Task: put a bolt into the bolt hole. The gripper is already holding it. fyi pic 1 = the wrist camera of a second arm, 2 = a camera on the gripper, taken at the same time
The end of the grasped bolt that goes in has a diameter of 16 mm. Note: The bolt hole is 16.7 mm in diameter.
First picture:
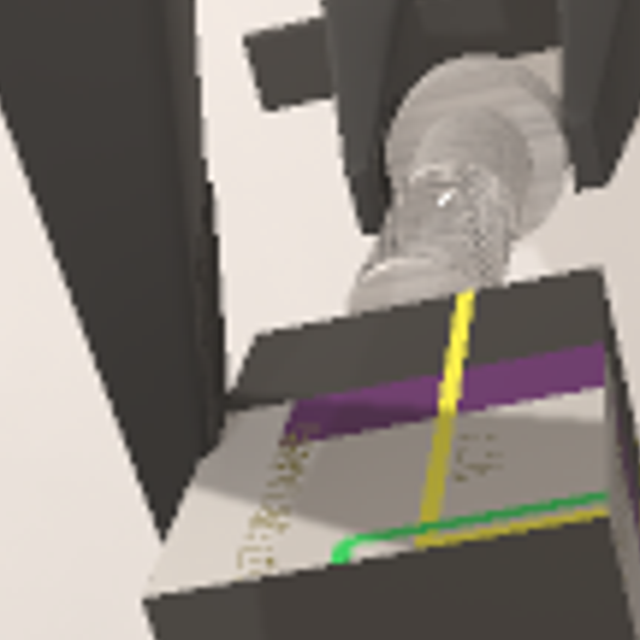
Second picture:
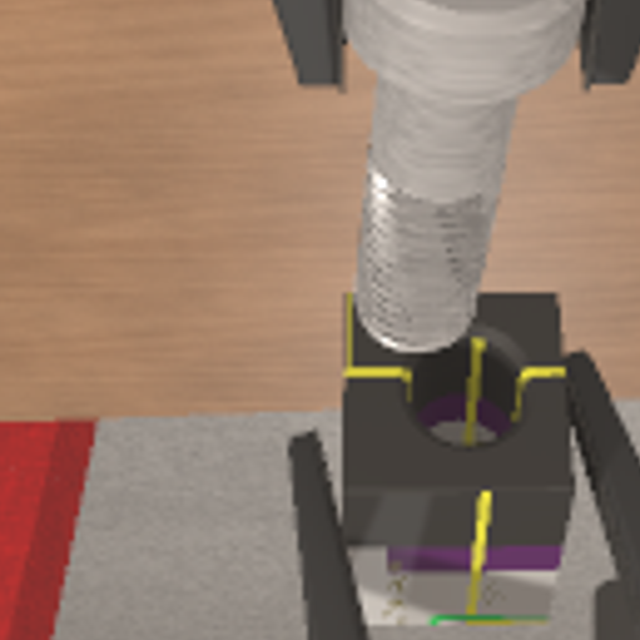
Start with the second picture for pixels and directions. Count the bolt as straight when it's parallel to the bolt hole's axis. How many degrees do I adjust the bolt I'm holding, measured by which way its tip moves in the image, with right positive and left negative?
3°

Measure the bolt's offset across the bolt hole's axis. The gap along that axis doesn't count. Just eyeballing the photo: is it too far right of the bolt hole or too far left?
It's too far left.

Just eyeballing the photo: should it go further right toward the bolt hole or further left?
It should go further right.

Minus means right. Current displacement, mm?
7.9 mm

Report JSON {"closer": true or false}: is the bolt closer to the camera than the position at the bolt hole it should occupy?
{"closer": true}
